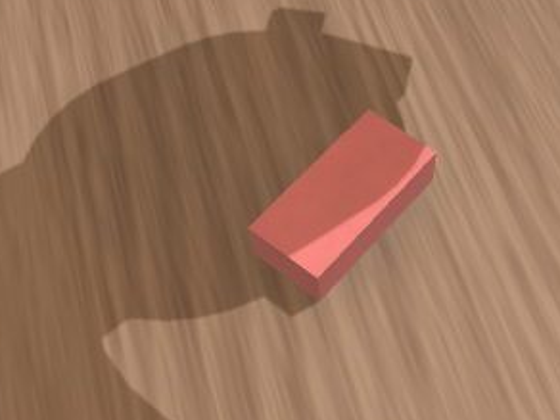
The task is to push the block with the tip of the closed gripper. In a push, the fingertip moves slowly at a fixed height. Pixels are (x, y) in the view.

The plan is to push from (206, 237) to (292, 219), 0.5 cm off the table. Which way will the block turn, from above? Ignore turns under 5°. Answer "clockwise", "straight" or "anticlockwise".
anticlockwise
